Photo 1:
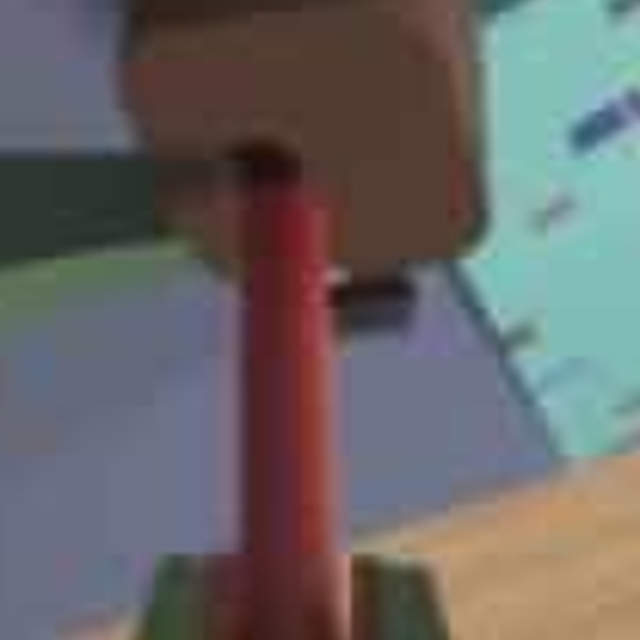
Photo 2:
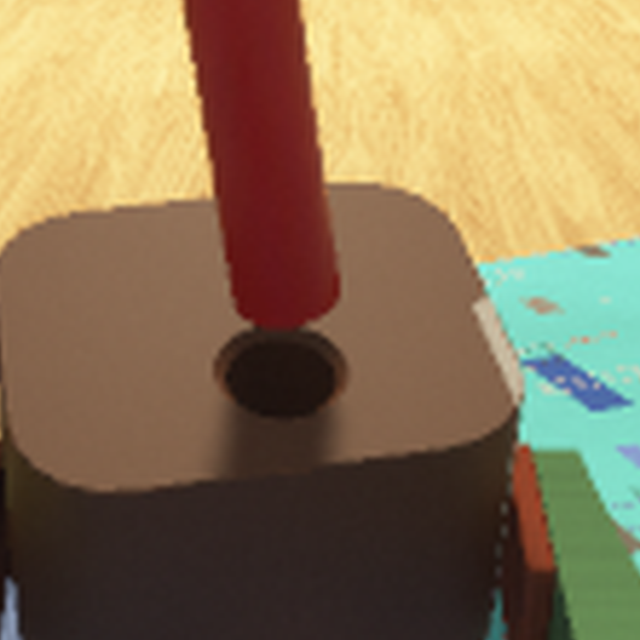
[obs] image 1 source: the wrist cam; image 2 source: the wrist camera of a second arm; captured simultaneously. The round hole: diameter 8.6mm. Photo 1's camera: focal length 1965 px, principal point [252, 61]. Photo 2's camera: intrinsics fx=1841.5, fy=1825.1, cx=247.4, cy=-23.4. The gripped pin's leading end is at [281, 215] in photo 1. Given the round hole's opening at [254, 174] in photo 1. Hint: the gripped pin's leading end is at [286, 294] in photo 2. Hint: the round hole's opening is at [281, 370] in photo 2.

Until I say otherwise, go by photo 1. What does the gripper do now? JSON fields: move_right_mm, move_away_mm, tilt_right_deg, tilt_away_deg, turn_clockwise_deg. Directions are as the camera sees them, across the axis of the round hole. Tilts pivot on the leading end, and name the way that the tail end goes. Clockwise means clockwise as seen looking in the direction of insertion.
{"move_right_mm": -2.9, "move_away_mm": 0.0, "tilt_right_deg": -3, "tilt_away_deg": 9, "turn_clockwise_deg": 0}
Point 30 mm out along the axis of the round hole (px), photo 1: [237, 422]
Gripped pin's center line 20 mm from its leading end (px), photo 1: [284, 357]
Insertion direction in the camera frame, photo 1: [0.05, -0.70, 0.71]
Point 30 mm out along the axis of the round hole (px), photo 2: [295, 46]
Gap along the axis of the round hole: 5 mm
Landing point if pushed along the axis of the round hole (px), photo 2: [284, 343]
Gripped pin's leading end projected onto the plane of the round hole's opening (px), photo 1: [283, 176]
